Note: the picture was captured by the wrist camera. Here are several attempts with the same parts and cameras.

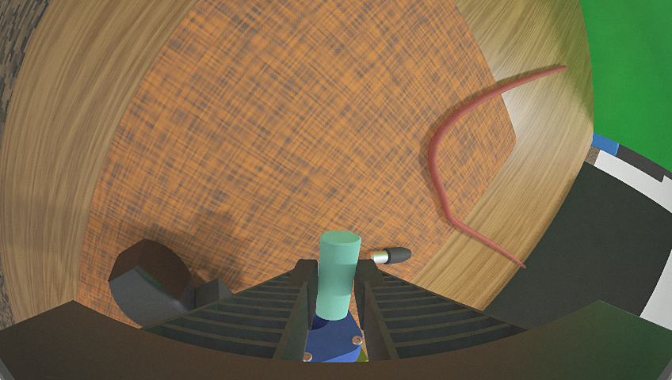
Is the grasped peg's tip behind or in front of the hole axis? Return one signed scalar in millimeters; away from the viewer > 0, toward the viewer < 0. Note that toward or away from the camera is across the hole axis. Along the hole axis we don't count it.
-7.8

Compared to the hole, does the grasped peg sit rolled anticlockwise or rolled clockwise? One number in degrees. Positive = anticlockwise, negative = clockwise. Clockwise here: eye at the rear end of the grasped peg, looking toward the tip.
-22
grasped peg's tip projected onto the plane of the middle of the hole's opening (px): (331, 332)
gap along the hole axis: 20.8 mm

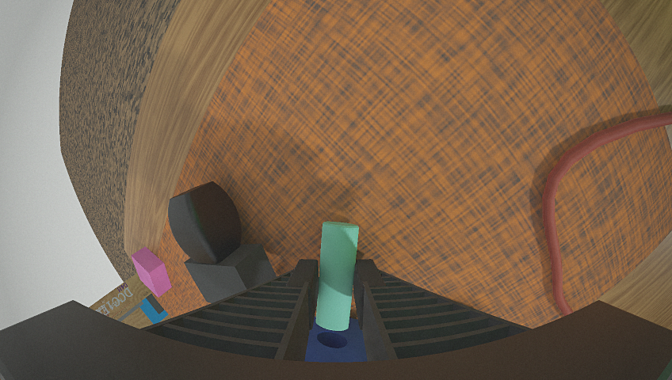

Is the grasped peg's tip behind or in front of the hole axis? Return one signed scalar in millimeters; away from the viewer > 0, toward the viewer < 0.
0.0

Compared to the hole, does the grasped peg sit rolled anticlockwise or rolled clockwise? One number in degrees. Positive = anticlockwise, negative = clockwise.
2
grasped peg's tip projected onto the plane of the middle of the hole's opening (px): (331, 339)
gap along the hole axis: 13.1 mm

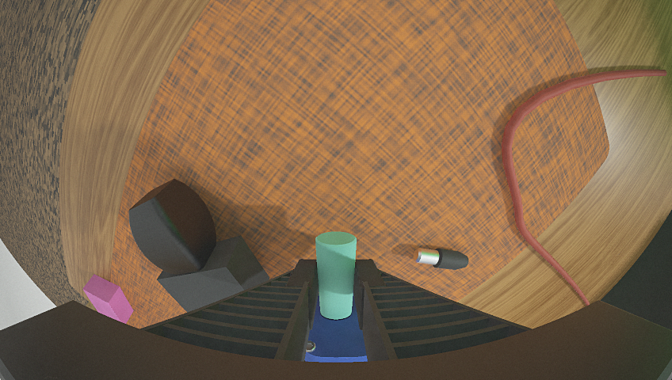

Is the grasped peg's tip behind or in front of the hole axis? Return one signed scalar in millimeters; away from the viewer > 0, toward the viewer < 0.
0.0

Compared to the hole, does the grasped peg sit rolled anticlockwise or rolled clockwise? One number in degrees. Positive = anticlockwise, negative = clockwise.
0
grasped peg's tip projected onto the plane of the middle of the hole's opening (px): (335, 312)
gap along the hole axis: 0.1 mm

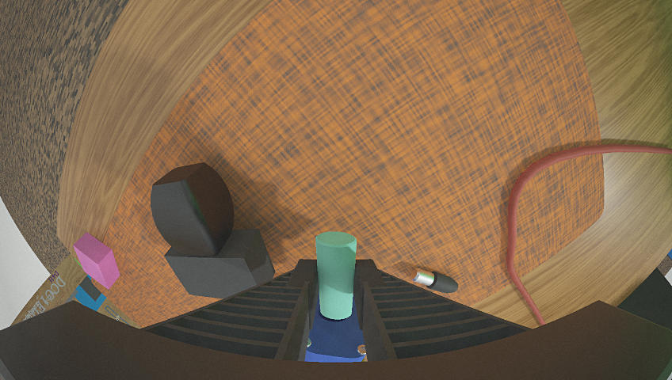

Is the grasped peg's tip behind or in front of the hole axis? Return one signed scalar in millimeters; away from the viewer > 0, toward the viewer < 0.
-4.7

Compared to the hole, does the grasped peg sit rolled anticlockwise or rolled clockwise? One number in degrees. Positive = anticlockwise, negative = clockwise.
-3
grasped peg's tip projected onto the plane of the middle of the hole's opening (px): (332, 321)
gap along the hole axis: 9.5 mm
